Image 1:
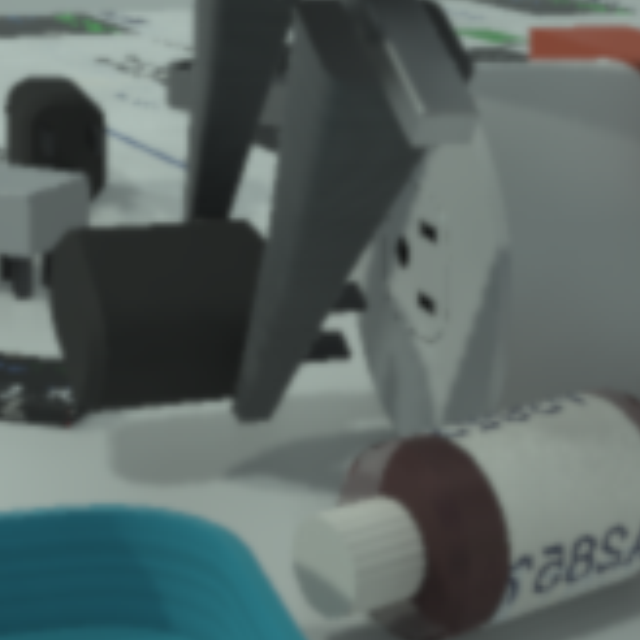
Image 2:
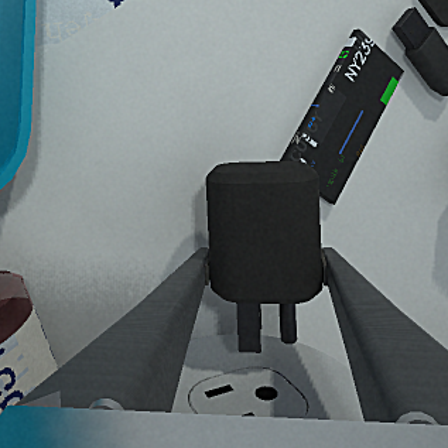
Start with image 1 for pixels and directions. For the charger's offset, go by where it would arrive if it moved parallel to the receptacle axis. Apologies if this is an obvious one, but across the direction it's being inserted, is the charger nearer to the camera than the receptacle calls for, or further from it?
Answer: further
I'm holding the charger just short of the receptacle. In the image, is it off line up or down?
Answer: down
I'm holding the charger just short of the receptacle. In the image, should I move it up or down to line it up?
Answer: up
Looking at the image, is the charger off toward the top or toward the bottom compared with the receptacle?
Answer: It's off toward the bottom of the image.
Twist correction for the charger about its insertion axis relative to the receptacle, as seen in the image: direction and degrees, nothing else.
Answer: counterclockwise 31°
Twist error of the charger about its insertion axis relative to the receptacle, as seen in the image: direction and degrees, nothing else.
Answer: clockwise 31°
